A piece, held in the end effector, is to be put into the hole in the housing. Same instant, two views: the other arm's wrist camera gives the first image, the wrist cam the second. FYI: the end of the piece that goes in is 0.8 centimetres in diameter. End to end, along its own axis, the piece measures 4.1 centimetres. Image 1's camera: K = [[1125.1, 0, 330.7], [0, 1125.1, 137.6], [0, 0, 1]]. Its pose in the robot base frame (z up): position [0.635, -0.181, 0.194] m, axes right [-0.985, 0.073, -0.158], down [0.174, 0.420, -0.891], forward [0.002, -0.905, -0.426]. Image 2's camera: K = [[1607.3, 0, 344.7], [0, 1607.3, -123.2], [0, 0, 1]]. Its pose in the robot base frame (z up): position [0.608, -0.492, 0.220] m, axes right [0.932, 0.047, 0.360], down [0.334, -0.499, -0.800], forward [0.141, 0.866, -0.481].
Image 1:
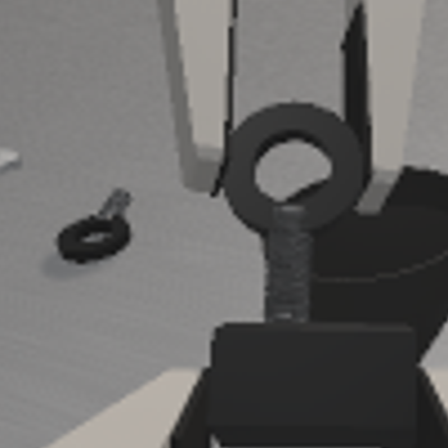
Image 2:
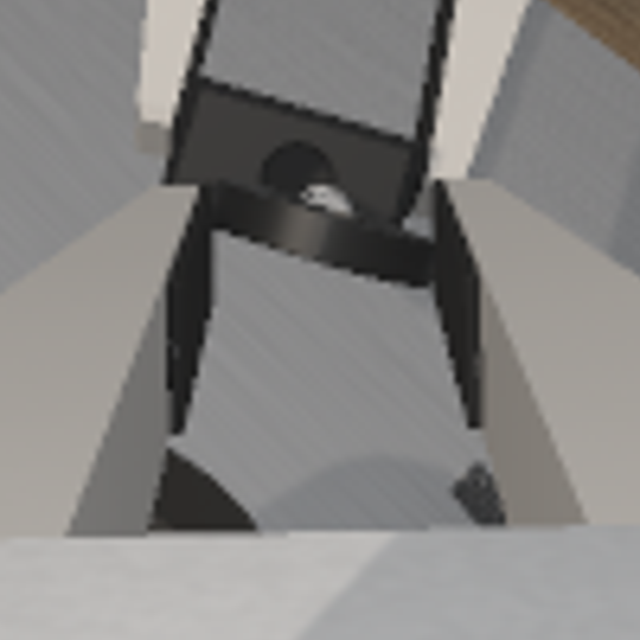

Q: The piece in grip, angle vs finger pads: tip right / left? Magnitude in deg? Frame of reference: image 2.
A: 0.0 degrees
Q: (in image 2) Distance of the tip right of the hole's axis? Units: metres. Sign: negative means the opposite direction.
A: 0.003
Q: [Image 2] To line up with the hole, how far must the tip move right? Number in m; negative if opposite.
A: -0.003
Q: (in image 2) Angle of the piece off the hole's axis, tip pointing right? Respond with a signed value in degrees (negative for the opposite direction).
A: 0.0
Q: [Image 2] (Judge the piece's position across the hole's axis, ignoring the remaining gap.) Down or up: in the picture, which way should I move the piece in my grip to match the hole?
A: up
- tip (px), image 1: (285, 326)
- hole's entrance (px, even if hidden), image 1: (310, 337)
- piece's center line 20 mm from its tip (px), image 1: (290, 215)
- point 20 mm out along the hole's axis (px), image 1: (314, 222)
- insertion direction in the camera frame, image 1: [-0.02, 0.90, -0.44]
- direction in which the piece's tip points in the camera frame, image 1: [-0.02, 0.90, -0.44]
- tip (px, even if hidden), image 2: (322, 218)
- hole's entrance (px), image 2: (297, 181)
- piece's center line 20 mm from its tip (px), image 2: (323, 227)
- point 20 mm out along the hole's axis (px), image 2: (294, 186)
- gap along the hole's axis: 0.003 m
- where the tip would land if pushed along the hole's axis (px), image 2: (322, 217)
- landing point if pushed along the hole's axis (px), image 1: (285, 342)
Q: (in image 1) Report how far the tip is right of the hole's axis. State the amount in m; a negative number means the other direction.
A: -0.004
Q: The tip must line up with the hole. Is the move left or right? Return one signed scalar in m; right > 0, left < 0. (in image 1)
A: 0.004
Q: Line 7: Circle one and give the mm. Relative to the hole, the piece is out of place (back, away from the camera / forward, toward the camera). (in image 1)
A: Back, away from the camera, 4 mm
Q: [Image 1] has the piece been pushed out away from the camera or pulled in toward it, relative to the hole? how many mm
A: pushed out away from the camera, 4 mm
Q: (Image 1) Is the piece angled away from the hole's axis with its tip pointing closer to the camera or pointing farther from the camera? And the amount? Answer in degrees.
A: 0.0 degrees
